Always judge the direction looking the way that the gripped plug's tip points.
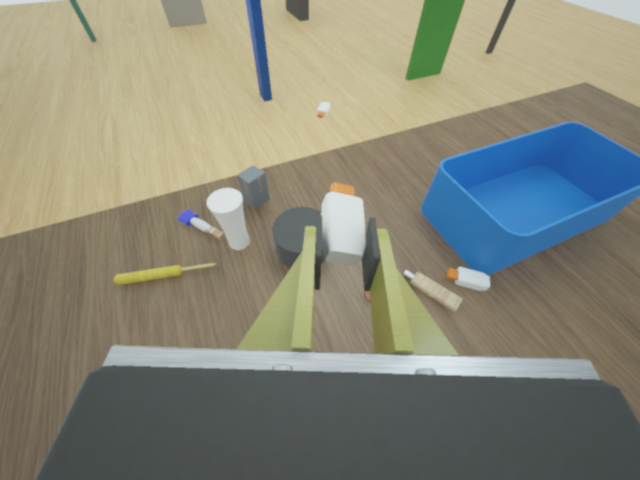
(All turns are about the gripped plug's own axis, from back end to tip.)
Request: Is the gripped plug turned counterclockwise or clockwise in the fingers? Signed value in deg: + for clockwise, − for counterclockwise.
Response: 14
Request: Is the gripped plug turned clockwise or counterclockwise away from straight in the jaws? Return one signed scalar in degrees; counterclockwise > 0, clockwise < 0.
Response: -14
